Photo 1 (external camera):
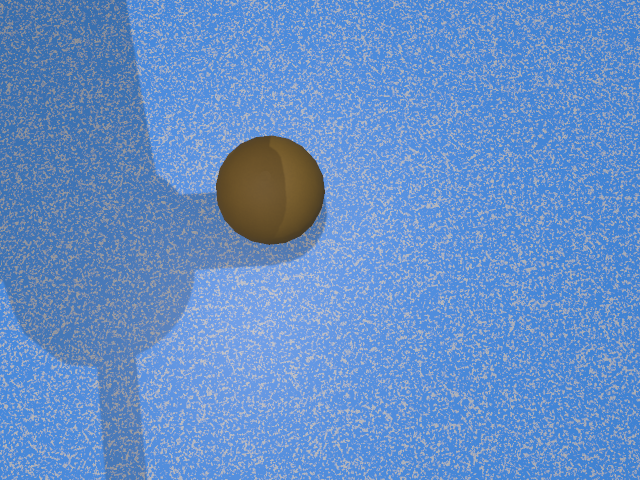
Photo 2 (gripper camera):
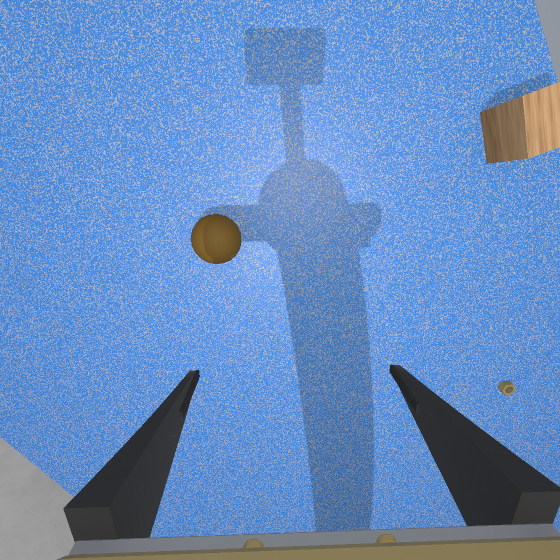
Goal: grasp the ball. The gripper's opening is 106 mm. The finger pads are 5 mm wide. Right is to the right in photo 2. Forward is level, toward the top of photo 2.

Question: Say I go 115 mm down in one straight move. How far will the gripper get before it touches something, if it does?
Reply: All the way
